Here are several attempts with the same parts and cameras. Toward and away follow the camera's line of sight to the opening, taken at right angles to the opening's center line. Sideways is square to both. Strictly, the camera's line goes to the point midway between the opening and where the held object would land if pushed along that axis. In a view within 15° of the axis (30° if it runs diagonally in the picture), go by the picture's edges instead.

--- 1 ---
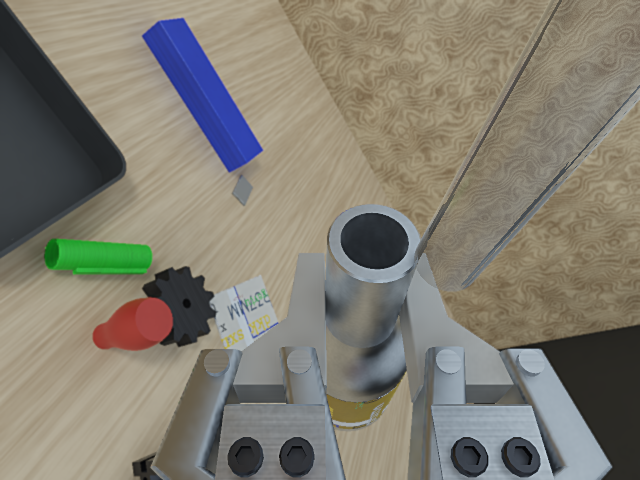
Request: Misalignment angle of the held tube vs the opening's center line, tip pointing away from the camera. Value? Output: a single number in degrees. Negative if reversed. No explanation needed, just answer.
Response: 4

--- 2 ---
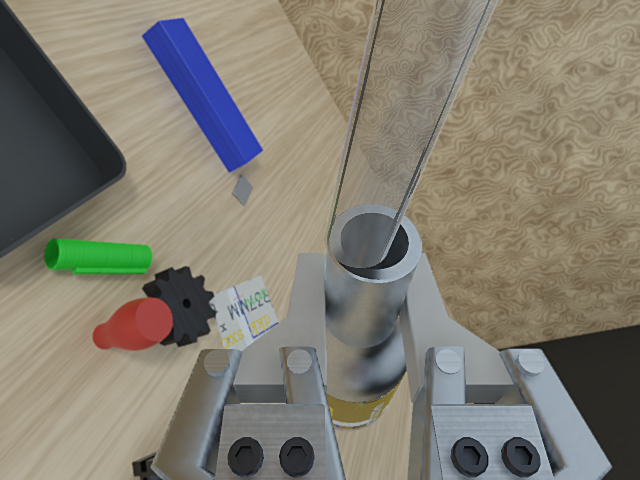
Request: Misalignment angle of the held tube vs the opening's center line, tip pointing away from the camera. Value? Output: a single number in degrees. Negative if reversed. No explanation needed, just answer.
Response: -3

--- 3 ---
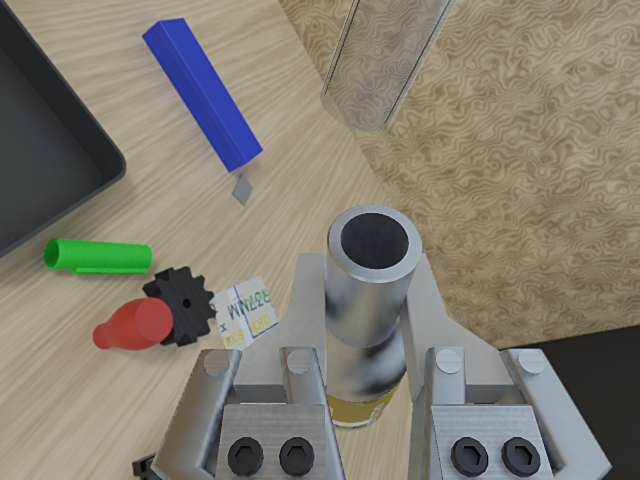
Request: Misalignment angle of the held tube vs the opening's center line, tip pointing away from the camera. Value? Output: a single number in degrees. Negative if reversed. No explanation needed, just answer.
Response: -4

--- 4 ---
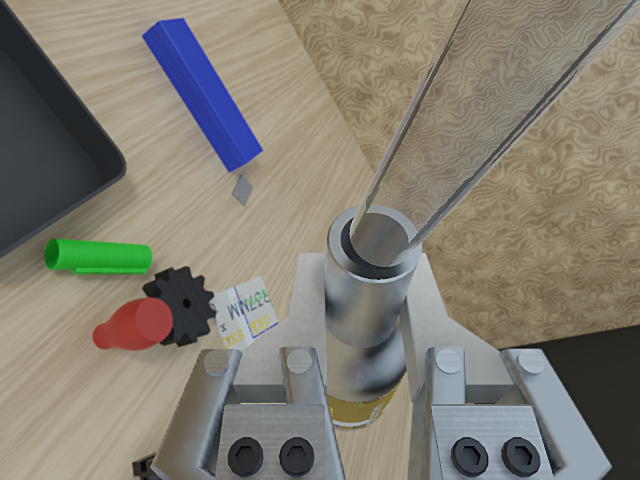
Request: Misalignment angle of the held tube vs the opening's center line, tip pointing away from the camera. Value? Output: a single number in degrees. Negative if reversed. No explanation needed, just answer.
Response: 11

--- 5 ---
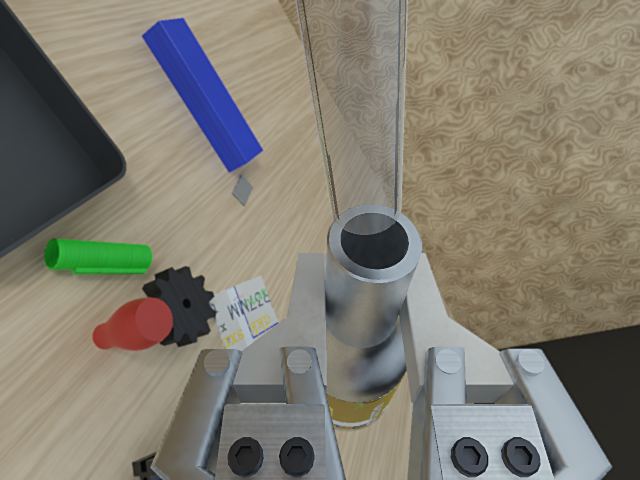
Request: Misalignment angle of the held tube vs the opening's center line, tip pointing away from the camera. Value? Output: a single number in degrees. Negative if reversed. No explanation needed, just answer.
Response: 0
